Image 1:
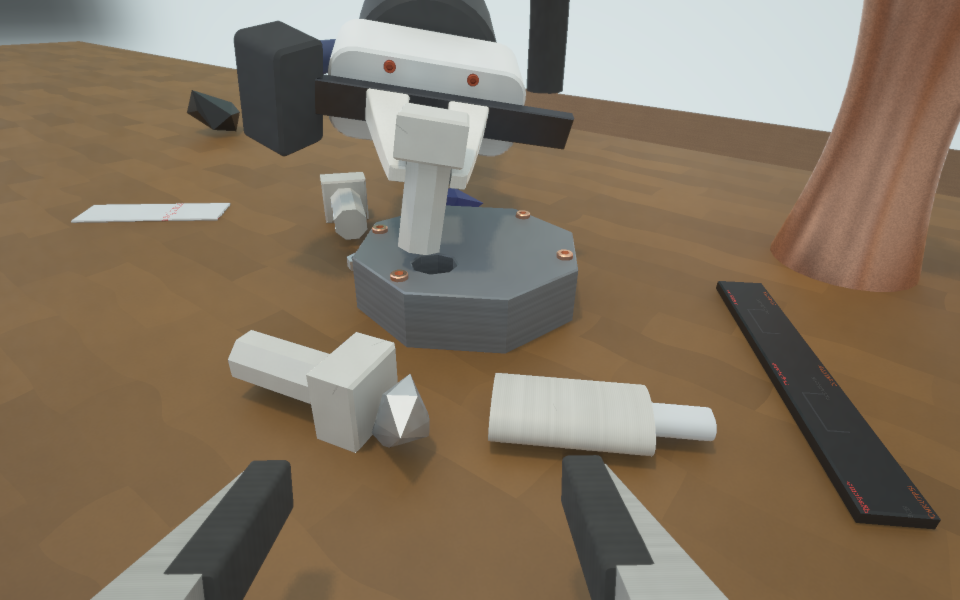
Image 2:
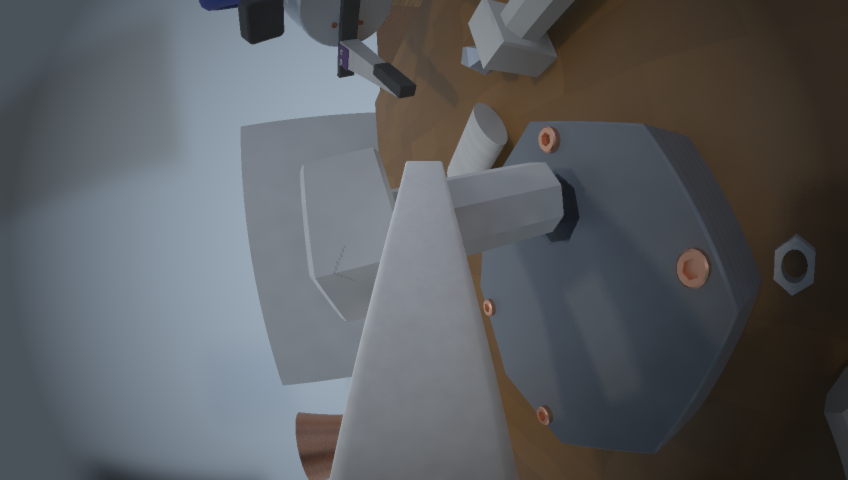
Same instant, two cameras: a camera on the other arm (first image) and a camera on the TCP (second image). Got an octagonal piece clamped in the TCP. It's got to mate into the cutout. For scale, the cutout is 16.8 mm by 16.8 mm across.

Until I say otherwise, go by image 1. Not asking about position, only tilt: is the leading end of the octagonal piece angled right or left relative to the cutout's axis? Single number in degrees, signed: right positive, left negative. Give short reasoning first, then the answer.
Leading end at (419, 246)
30 mm back along its center line: (428, 168)
If it were straight, that would be at (416, 169)
The difference has a component of 12.4 px right
At about 2.81 px/mm, that's 12.4 / 2.81 = 4.4 mm
Its rear end leans asin(4.4 / 30) = 8° that way, so its leading end points left
So: -8
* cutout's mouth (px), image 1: (434, 263)
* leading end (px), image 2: (541, 196)
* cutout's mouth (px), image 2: (553, 209)
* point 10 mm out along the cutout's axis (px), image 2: (522, 212)
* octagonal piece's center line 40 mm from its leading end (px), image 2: (366, 237)
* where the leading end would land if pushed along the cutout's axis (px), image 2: (563, 194)
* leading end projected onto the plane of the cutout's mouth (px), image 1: (419, 263)
